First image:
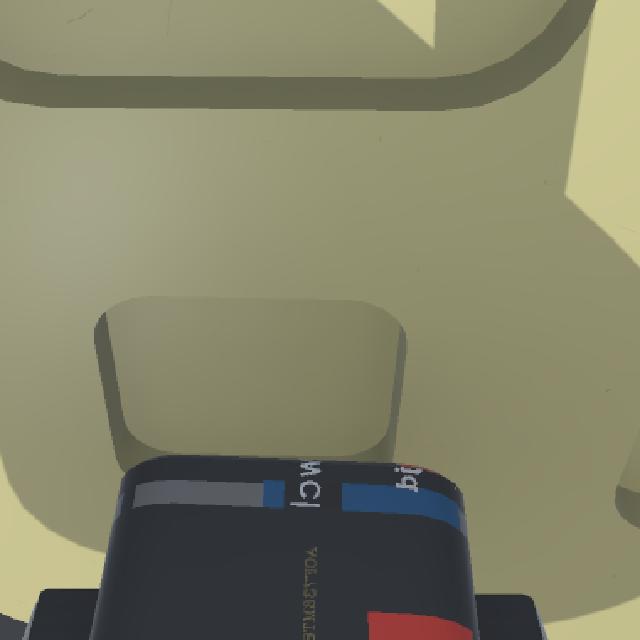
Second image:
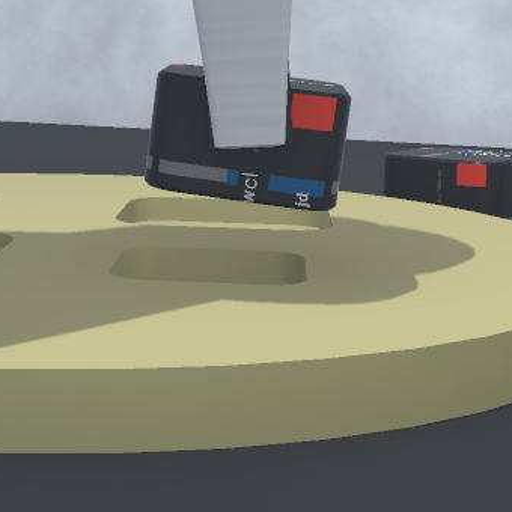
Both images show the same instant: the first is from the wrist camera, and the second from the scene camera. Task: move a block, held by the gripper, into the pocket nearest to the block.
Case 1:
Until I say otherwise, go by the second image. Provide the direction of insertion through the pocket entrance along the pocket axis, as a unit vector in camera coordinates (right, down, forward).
[-0.01, 1.00, 0.09]

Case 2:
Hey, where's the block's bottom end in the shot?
[240, 187]

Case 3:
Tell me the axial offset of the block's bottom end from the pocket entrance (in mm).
17 mm

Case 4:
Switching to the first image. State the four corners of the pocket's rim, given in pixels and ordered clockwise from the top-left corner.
[85, 295], [412, 300], [388, 497], [121, 490]

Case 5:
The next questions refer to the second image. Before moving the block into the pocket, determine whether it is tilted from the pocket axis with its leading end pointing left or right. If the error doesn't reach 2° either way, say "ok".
left

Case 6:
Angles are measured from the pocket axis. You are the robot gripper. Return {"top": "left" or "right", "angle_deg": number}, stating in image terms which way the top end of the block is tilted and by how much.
{"top": "right", "angle_deg": 6}

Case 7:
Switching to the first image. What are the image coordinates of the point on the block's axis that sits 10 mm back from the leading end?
[287, 616]

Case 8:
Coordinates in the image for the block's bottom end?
[290, 538]

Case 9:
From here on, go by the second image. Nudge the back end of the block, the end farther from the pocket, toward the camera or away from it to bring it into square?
Away from it

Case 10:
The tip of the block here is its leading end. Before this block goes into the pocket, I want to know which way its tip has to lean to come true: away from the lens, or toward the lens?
Toward the lens

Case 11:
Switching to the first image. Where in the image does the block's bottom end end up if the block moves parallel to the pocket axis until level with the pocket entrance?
[292, 434]

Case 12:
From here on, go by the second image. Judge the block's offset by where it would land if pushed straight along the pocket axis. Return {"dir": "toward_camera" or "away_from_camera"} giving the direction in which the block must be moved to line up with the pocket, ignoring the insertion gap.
{"dir": "toward_camera"}

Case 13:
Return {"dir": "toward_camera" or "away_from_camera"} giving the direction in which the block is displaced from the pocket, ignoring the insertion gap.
{"dir": "away_from_camera"}

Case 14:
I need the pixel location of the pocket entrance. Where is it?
[210, 264]

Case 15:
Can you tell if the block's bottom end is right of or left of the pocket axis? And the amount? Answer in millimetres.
right, 6 mm

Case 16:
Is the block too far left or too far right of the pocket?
right

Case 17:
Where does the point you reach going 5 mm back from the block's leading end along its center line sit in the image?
[243, 165]

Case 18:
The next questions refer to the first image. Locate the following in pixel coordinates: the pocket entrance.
[251, 406]

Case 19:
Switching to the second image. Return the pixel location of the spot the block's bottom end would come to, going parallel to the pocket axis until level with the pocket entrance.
[238, 260]

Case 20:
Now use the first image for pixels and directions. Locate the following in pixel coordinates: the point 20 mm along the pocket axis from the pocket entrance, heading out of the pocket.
[243, 531]

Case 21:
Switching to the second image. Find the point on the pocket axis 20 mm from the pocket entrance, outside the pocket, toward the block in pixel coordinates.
[212, 176]
